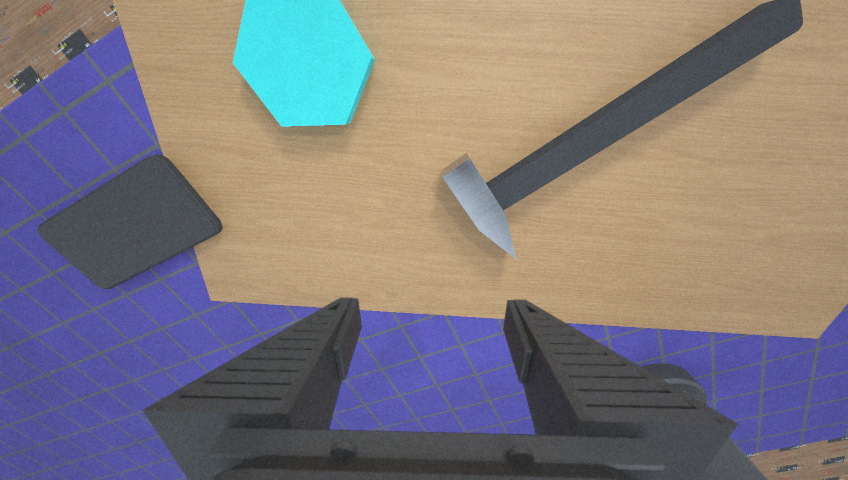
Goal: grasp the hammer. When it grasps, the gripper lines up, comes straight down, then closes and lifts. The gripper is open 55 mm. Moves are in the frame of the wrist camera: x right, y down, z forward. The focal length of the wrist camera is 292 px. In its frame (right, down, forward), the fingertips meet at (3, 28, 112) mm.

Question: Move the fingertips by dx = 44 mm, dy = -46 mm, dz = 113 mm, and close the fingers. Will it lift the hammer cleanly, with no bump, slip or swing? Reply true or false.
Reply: true

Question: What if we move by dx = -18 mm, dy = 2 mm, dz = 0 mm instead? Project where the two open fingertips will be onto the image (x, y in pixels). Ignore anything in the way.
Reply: (312, 317) and (456, 319)

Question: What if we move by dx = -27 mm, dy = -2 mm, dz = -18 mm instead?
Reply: (264, 319) and (434, 322)

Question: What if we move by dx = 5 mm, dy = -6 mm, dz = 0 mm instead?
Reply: (373, 296) and (518, 298)

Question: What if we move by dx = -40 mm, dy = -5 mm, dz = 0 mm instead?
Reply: (256, 299) and (399, 301)
